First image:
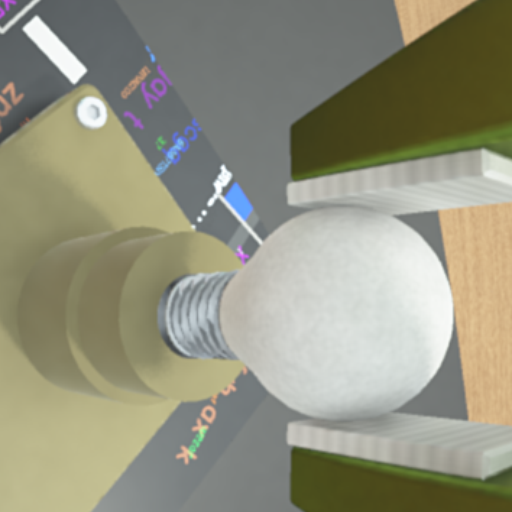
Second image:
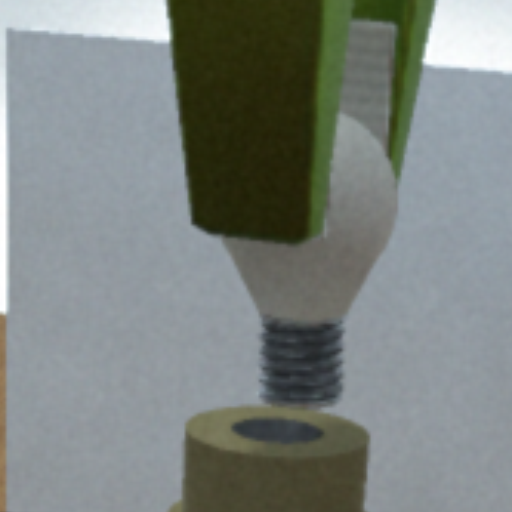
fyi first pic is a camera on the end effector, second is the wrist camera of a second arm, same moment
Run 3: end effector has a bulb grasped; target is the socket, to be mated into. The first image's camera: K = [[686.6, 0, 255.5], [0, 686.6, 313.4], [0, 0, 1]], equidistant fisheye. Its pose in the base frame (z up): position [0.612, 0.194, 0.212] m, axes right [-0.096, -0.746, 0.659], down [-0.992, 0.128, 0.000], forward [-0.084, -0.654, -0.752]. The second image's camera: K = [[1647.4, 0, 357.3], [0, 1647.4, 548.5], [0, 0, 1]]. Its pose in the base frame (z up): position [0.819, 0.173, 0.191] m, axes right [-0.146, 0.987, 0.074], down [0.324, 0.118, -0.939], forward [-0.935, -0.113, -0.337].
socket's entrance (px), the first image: [193, 316]
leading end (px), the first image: [196, 316]
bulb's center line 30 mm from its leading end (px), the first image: [369, 313]
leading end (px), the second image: [300, 398]
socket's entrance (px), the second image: [277, 430]
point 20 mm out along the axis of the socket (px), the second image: [286, 285]
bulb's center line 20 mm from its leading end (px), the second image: [303, 250]
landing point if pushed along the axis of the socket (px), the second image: [298, 433]
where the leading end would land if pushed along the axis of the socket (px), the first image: [176, 316]
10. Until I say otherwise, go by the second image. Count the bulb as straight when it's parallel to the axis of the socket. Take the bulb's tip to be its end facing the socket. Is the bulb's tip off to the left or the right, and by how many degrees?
The right, 2°
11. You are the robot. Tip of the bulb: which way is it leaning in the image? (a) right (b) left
a
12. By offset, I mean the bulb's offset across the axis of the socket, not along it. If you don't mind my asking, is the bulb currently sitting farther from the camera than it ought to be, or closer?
closer
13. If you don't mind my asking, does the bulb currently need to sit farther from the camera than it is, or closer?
farther
